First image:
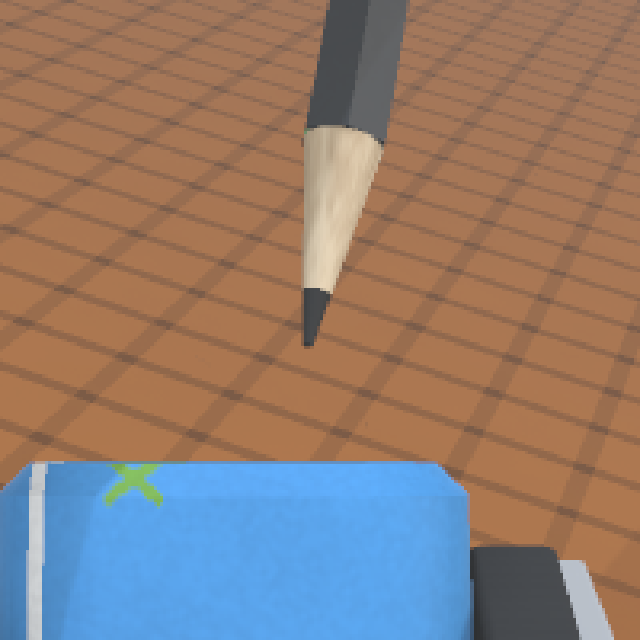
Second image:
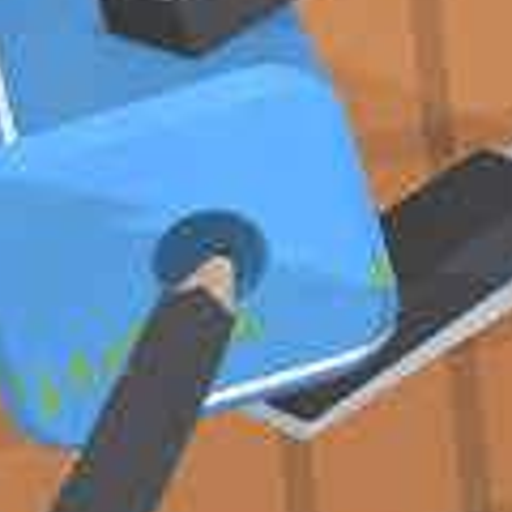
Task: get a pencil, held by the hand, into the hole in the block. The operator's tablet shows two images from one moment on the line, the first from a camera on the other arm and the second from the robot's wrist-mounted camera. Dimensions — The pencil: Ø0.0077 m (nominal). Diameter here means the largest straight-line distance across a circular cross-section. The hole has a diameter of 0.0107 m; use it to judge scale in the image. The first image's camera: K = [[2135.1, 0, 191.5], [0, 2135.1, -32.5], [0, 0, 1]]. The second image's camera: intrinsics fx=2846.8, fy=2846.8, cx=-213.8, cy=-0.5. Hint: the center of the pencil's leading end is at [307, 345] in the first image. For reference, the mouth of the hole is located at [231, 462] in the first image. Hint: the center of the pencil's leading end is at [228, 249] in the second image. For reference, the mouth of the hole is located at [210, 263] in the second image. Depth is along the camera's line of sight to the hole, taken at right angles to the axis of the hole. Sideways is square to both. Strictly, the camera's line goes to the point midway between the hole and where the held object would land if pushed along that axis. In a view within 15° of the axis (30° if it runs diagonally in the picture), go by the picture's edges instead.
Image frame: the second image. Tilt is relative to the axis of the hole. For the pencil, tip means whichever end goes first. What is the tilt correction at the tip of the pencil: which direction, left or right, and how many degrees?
Left, 16.5°
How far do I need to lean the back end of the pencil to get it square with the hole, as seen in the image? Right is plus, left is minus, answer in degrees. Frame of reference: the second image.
16.5°
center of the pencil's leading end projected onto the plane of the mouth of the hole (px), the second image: [212, 204]
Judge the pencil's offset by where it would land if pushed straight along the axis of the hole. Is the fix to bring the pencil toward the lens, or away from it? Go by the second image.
Away from the lens, 5.9 mm.
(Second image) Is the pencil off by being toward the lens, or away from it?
Toward the lens, 5.9 mm.
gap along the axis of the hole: 9.0 mm
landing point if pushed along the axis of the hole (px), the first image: [309, 462]
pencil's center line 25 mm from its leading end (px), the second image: [177, 358]
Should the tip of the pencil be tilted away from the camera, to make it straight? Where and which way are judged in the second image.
No
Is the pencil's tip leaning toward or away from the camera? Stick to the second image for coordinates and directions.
It's leaning away from the camera.
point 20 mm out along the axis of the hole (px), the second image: [247, 370]
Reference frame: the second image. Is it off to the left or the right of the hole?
right
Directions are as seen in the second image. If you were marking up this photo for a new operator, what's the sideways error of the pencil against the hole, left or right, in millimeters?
Right, 2.0 mm
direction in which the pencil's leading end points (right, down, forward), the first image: [-0.19, 0.85, -0.49]
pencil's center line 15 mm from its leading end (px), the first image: [337, 174]
